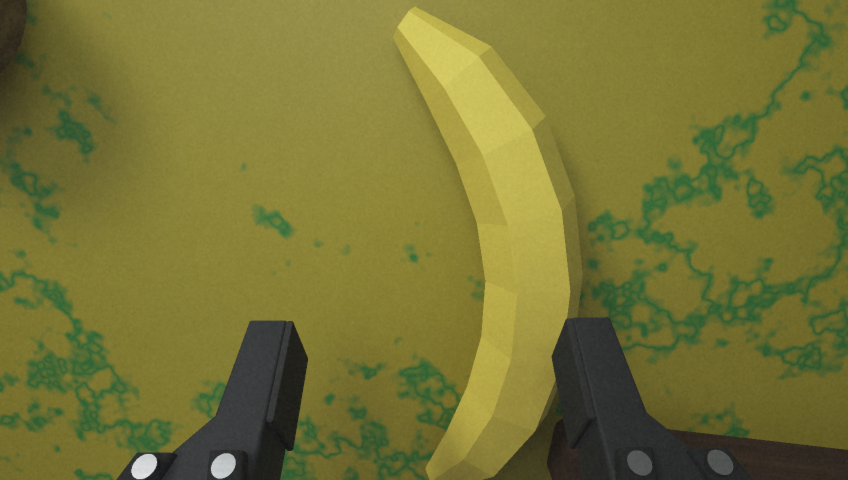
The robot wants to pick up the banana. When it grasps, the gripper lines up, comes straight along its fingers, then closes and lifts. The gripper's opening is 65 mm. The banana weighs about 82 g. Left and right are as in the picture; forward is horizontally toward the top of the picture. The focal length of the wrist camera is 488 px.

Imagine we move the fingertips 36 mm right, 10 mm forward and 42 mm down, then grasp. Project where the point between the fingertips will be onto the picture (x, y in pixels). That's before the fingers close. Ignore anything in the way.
(537, 255)

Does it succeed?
Yes

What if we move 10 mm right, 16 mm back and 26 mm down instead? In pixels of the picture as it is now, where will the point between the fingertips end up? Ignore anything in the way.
(459, 348)

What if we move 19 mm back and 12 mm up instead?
(429, 431)

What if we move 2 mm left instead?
(421, 338)

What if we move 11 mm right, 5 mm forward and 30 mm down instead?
(465, 281)

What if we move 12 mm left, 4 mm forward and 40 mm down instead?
(391, 273)
